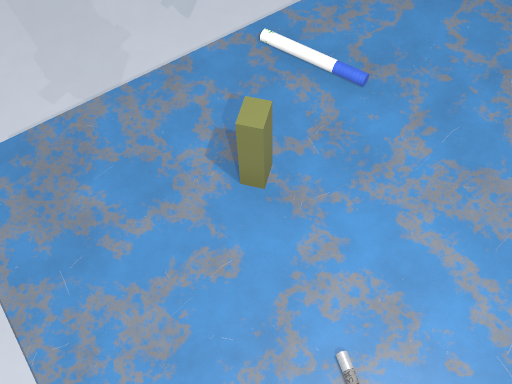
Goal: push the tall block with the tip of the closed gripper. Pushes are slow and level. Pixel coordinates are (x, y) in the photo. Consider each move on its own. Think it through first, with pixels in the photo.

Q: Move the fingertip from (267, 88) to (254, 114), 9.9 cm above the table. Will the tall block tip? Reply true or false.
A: Center of mass: (255, 144)
The push is 9.9 cm up, and the edge of the base is 1.7 cm past the center of mass.
Tipping takes table friction over about 0.2, and most tables have more.
Answer: true

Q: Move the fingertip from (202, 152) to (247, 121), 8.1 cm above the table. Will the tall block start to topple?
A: Center of mass: (255, 144)
The push is 8.1 cm up, and the edge of the base is 1.6 cm past the center of mass.
Tipping takes table friction over about 0.2, and most tables have more.
Answer: Yes
